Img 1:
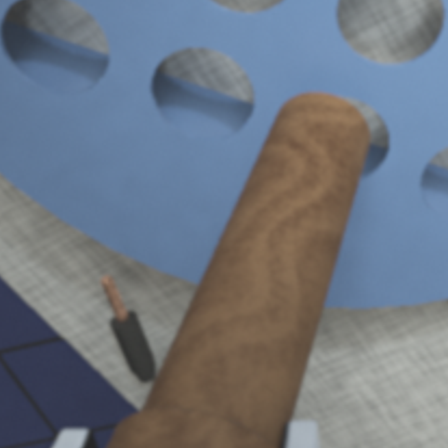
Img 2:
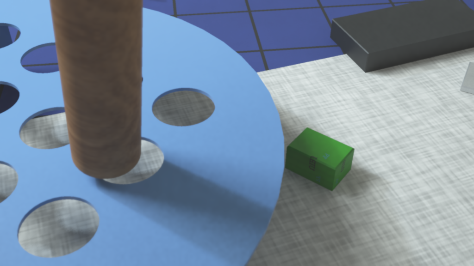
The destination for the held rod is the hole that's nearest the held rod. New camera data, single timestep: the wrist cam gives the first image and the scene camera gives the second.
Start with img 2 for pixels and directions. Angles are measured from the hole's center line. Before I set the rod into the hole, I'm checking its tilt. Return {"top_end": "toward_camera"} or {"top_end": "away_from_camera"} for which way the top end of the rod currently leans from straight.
{"top_end": "toward_camera"}
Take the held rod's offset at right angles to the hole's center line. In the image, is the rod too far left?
Yes
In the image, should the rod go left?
No
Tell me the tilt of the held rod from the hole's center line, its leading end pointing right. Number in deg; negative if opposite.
-4.5
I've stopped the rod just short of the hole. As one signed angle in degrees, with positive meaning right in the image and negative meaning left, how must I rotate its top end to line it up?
-4.5°
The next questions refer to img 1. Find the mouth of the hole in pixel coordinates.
[340, 141]
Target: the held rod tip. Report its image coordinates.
[324, 127]
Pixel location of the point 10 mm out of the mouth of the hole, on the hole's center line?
[337, 161]
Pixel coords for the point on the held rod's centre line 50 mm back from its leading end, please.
[267, 282]
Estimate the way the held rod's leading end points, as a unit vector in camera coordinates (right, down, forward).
[0.13, -0.62, 0.77]
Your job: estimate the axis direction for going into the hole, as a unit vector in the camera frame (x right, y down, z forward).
[-0.02, -0.51, 0.86]
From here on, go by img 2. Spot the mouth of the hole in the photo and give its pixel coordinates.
[128, 158]
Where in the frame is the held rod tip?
[106, 154]
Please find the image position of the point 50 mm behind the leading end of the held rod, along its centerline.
[99, 44]
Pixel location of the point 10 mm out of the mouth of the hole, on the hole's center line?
[124, 137]
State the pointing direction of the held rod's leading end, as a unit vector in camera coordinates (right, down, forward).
[-0.13, 0.63, 0.76]
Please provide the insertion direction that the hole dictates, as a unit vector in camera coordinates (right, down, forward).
[-0.01, 0.76, 0.65]
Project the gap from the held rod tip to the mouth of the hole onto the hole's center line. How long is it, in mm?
4.3 mm
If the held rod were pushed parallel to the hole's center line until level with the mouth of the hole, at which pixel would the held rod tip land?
[108, 163]
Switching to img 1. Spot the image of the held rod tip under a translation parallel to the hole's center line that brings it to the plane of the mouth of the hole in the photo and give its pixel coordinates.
[325, 119]
